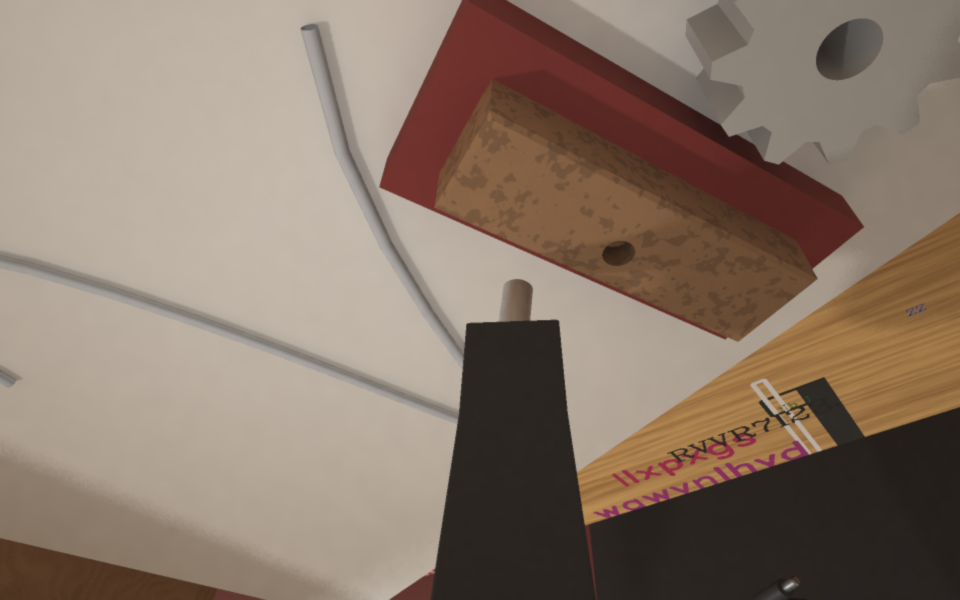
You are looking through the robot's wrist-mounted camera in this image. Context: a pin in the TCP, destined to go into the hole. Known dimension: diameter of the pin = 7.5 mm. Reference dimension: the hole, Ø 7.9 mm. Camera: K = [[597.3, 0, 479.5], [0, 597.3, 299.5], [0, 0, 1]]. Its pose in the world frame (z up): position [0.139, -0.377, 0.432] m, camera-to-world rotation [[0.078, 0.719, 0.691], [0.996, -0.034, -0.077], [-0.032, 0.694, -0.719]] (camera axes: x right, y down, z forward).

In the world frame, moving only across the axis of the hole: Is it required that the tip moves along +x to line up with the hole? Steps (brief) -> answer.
Move right ≈ 25.2 mm, along [-0.10, 0.99, 0.00]
Move farther from the camera ≈ -5.4 mm, along [0.99, 0.10, 0.00]
x: 25.2 × -0.1 + -5.4 × 0.99 = -7.9 mm
Answer: no

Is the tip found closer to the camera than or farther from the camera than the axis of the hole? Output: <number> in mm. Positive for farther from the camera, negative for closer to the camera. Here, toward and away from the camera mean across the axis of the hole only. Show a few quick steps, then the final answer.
Tip at (518, 286), hole at (618, 253)
Gap along the axis ≈ 1.9 mm
Pushed straight in, it lands at (518, 281)
Its miss has a component of 16.4 px farther from the camera
Scale that way ≈ 3.04 px/mm
Offset = 16.4 / 3.04 = 5.4 mm
Answer: +5.4

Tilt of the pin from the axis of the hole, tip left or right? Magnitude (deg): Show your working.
Tip at (518, 286)
10 mm back along its center line: (514, 319)
If it were straight, that would be at (518, 315)
The difference has a component of 4.9 px left
At about 4.15 px/mm, that's 4.9 / 4.15 = 1.2 mm
Its tail end leans asin(1.2 / 10) = 7° that way, so its tip points right
Answer: right, 7 degrees

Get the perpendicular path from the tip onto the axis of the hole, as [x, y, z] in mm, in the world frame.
[-8.0, 24.5, 0.0]

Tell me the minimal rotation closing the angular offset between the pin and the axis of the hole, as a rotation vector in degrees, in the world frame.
[-6, -8, 0]

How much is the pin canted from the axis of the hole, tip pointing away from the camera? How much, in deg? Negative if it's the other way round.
-8

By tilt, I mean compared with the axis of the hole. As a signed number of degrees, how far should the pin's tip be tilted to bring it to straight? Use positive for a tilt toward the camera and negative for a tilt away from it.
-8°

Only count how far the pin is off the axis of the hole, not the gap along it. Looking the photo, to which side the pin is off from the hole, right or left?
Left

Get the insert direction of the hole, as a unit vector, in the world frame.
[0.00, 0.00, -1.00]
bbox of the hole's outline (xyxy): [602, 240, 635, 265]
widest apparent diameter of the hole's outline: 33 px
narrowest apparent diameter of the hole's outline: 25 px
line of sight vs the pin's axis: 51 degrees
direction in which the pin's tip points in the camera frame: [0.12, -0.79, 0.60]
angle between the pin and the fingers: 10 degrees
